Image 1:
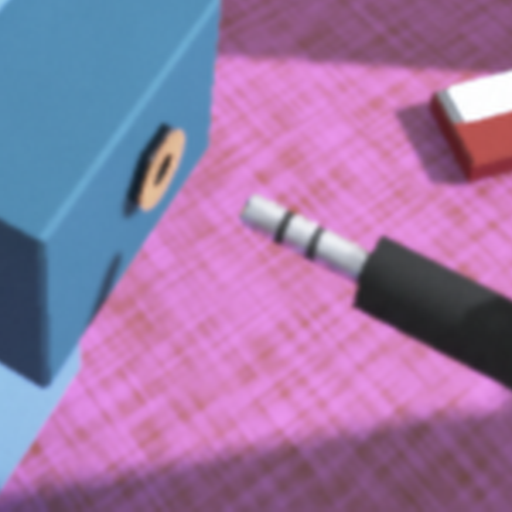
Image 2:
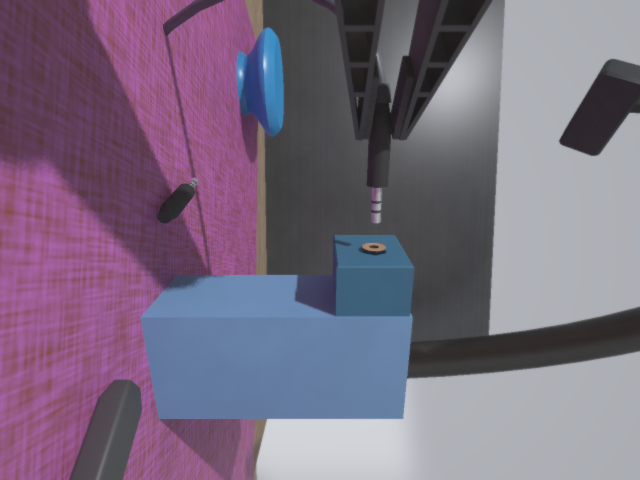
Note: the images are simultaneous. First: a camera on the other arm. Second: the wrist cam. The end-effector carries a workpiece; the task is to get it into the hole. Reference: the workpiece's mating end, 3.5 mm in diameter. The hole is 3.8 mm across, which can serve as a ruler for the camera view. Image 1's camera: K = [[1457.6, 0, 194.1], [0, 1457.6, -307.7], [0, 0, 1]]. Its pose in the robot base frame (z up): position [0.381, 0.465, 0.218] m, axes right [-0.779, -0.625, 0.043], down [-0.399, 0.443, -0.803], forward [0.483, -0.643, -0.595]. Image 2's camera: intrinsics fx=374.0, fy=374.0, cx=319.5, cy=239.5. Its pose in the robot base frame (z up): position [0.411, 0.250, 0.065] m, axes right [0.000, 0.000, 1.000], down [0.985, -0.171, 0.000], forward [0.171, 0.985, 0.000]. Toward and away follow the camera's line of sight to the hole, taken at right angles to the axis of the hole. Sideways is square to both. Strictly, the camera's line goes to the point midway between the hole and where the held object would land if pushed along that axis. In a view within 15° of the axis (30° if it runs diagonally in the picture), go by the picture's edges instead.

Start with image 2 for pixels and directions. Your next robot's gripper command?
It's lined up and straight, so slide it straight in.
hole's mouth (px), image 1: (162, 169)
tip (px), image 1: (245, 207)
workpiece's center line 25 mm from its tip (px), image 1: (471, 323)
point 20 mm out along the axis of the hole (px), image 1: (333, 257)
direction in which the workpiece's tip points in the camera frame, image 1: [-0.87, -0.32, 0.37]
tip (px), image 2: (375, 223)
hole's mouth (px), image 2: (374, 246)
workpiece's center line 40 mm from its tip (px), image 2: (381, 108)
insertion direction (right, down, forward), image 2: [0.00, 0.94, 0.33]
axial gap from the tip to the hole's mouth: 9.7 mm
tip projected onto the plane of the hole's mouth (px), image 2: (374, 247)
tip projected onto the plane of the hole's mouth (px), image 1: (164, 166)
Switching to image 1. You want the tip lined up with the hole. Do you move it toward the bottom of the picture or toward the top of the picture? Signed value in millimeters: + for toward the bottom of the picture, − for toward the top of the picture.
0.4
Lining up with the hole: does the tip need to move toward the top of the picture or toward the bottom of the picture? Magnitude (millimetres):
down, 0.4 mm
